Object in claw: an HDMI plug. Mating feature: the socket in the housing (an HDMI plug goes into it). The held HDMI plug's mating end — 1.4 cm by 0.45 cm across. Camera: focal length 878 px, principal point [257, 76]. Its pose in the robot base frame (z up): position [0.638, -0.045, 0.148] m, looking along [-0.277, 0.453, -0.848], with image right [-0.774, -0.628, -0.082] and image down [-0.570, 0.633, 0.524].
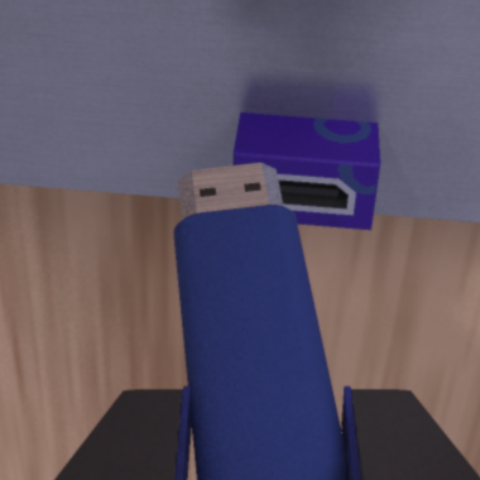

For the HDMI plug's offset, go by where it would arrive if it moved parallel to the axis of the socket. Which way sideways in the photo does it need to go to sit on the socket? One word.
right
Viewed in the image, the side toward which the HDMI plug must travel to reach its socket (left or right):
Right
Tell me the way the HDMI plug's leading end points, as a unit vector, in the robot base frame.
[0.33, -0.05, -0.94]
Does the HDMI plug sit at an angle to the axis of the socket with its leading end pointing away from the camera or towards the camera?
towards
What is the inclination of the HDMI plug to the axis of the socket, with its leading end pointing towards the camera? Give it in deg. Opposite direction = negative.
13.2
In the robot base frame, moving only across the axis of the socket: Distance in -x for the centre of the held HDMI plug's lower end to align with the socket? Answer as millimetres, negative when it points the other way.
17.2
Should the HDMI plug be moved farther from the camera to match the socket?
Yes
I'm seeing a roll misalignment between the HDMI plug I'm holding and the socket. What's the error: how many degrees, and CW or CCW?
2.1° CCW
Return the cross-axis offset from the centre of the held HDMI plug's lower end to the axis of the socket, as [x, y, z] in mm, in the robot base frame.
[-17.2, 4.1, 0.0]
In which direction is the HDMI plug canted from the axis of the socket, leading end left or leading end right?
left
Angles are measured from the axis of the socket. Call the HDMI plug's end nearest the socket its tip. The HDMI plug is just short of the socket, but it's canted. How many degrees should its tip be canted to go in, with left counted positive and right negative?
-14.1°
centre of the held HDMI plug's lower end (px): [226, 175]
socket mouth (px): [303, 193]
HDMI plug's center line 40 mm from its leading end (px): [270, 460]
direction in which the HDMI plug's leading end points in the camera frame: [-0.14, -0.71, 0.69]
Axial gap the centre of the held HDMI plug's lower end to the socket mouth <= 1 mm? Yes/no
no
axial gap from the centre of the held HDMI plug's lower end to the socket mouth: 13.9 mm
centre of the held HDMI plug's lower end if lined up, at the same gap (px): [300, 252]
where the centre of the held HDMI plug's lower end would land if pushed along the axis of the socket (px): [236, 119]
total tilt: 19.2°
